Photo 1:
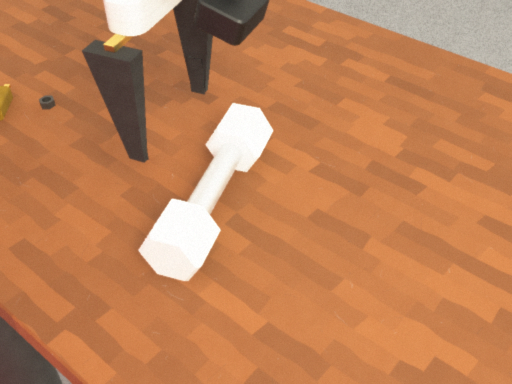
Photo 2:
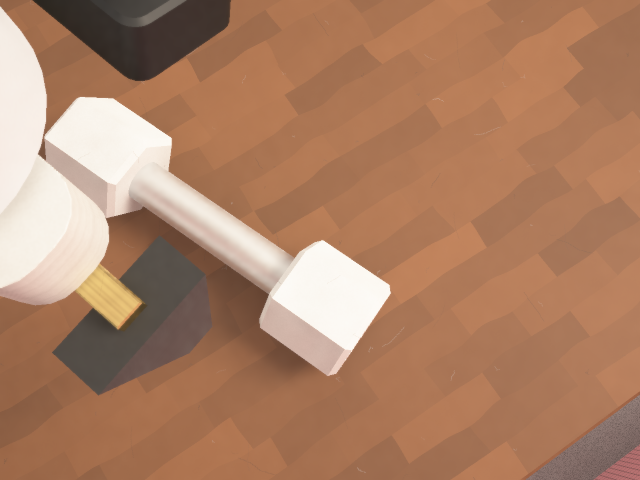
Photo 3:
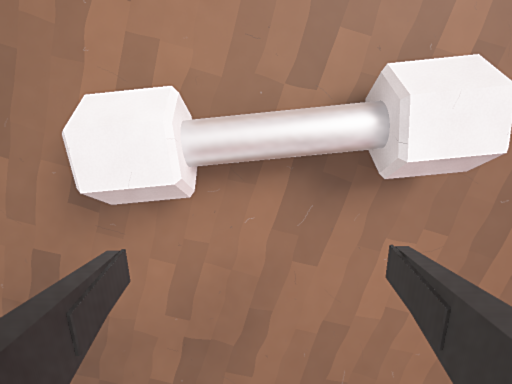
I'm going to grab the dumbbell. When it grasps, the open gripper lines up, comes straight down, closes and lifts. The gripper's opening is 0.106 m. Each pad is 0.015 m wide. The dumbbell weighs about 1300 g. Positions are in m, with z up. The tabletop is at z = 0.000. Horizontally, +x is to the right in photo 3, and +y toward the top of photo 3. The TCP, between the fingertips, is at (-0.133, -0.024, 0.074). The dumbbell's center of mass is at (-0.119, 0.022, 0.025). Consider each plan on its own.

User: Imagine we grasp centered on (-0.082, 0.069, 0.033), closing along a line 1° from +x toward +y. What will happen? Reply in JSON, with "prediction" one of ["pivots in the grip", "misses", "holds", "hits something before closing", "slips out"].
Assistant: {"prediction": "misses"}

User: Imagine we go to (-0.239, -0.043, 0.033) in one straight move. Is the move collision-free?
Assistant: Yes

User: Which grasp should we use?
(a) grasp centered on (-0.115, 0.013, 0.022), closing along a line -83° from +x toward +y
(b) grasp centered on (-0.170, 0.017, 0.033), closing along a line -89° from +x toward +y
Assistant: (a)

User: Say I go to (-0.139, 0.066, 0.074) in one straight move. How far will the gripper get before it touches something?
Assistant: All the way

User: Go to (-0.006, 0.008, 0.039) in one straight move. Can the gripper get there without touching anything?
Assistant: No.

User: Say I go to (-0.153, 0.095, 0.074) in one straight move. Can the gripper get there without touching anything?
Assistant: Yes.
